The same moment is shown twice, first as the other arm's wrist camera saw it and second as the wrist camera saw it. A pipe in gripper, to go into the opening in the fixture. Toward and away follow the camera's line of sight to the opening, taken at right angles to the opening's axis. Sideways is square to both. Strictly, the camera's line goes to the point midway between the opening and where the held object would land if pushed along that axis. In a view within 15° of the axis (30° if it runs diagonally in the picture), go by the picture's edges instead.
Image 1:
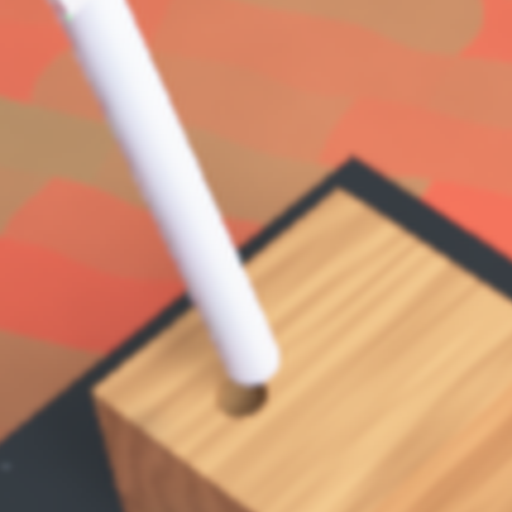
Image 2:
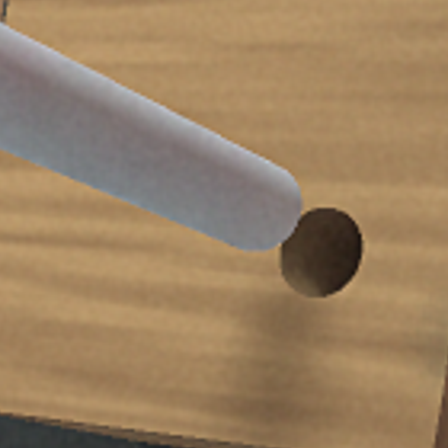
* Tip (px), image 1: (252, 361)
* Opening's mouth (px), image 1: (241, 396)
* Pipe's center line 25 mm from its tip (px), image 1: (204, 256)
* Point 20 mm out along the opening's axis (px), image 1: (222, 299)
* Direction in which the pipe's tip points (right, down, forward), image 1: [0.09, 0.54, 0.84]
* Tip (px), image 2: (258, 207)
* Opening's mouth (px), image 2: (320, 252)
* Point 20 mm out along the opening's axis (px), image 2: (181, 207)
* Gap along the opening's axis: 0.0080 m
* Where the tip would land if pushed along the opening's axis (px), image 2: (311, 225)
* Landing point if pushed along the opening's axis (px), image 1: (259, 398)
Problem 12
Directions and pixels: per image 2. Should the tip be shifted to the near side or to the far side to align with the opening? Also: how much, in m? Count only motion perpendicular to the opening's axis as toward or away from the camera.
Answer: 0.0016 m to the near side
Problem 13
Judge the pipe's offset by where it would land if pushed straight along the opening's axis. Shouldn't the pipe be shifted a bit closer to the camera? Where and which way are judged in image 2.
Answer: Yes
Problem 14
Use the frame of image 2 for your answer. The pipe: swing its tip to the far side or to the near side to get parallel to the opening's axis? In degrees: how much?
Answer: 9° to the near side
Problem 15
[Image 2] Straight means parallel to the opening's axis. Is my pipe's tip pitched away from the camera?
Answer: Yes.
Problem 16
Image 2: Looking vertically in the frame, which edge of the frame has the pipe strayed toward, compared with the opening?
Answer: The top edge
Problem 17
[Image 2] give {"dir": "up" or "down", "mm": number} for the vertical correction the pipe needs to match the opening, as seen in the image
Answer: {"dir": "down", "mm": 1.8}
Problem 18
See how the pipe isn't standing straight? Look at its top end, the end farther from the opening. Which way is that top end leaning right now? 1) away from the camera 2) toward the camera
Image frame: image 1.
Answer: 2
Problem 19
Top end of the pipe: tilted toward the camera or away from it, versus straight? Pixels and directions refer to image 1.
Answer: Toward
